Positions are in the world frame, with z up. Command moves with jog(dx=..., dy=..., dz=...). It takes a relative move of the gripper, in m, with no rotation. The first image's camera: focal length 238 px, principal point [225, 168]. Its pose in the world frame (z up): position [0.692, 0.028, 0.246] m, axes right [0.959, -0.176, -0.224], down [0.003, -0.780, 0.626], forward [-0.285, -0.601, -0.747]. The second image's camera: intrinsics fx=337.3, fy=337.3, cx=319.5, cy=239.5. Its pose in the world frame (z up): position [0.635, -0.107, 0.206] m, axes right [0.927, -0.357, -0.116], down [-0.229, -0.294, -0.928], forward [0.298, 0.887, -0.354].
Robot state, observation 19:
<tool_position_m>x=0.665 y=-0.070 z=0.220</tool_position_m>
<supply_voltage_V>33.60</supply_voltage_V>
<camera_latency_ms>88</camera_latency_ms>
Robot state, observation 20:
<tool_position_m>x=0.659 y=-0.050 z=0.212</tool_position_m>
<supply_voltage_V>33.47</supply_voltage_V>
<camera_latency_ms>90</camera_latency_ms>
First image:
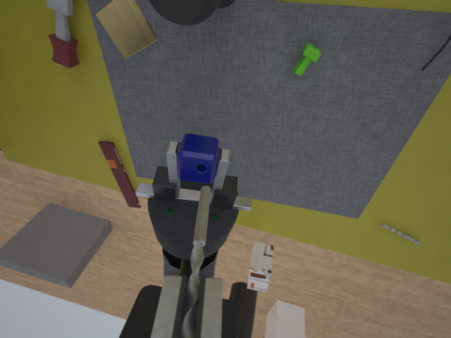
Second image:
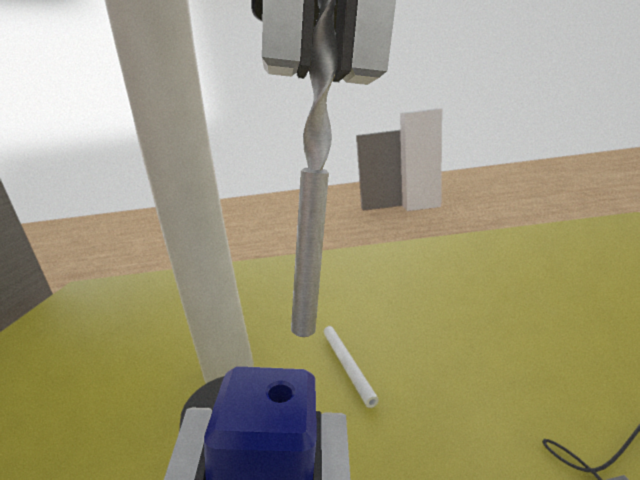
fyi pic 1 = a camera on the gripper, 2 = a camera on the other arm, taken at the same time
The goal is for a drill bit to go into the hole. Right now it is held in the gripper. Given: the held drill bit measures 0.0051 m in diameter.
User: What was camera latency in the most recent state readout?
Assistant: 90 ms

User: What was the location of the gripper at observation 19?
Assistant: x=0.665 y=-0.070 z=0.220

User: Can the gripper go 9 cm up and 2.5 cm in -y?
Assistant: jog(dx=0.000, dy=-0.025, dz=0.090)
